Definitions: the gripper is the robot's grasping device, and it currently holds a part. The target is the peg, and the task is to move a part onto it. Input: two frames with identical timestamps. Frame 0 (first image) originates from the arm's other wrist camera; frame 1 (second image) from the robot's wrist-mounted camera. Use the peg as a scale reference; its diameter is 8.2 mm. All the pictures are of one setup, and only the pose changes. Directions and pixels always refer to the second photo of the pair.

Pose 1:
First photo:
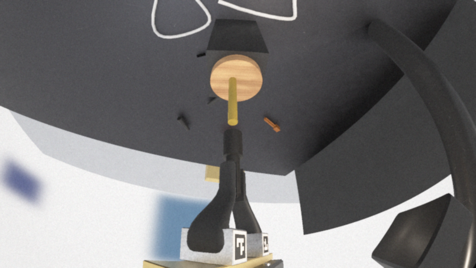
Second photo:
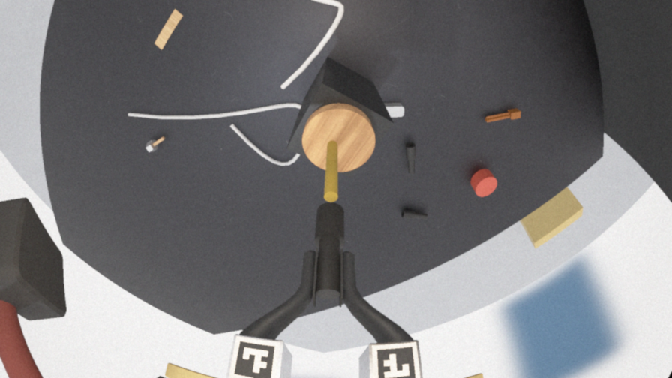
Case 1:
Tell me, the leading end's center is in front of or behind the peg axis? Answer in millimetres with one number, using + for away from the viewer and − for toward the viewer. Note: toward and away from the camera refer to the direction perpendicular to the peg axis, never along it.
0.0
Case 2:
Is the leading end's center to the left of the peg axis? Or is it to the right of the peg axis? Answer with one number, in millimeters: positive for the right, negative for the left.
0.0

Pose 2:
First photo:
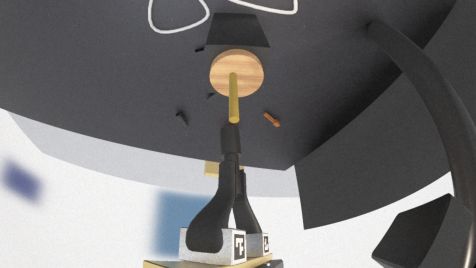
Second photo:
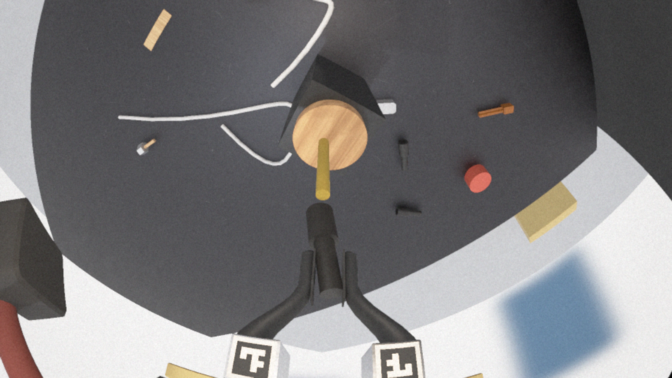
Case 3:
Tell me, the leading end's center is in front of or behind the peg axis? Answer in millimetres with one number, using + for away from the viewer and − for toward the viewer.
3.5
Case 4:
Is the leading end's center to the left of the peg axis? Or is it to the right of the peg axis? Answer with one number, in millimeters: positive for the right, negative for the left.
-1.7

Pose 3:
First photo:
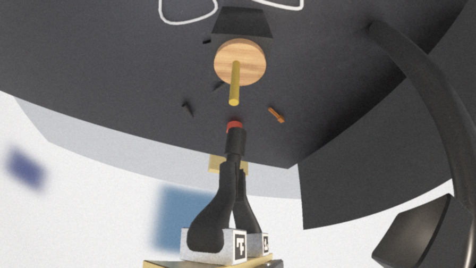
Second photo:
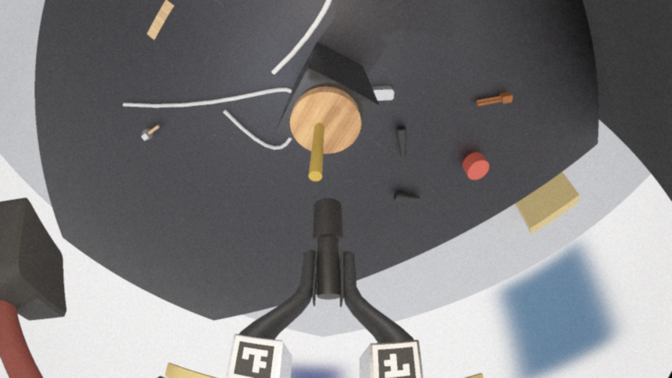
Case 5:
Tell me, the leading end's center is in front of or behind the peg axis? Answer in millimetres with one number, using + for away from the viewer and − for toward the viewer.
-0.9
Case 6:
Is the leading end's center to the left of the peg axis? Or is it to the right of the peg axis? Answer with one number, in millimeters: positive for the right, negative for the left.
7.8

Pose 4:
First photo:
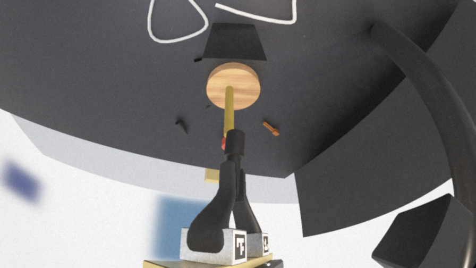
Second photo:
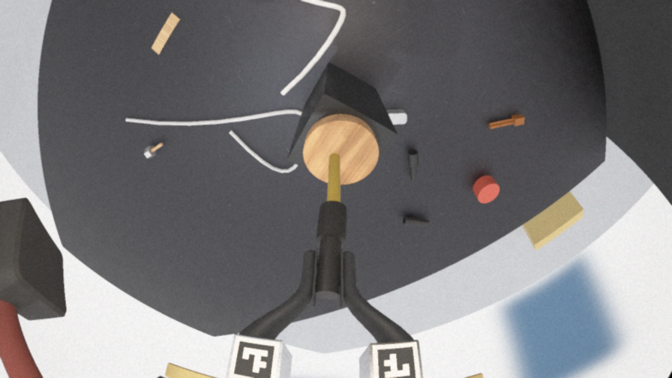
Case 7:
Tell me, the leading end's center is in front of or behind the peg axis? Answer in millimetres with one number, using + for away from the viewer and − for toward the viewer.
-6.2
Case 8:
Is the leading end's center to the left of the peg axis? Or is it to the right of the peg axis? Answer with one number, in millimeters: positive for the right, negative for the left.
-0.2

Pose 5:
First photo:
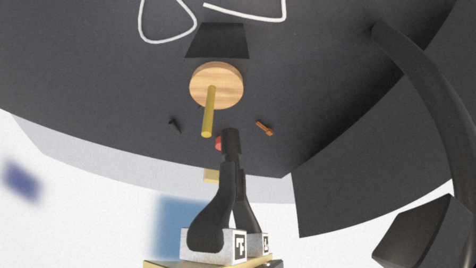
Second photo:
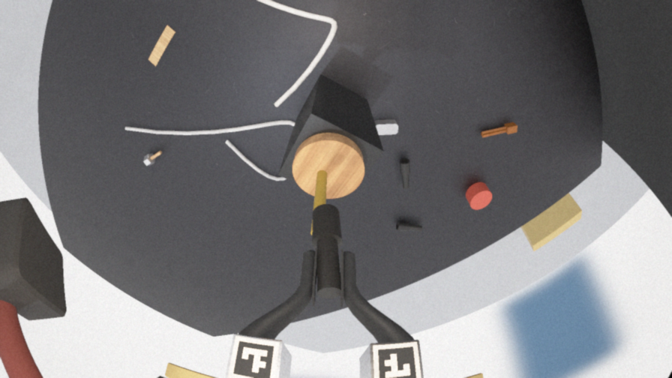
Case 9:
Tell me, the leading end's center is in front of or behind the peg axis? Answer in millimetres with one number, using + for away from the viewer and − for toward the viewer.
-18.7
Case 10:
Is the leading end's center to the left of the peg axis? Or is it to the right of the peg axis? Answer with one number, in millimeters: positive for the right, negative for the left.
4.1
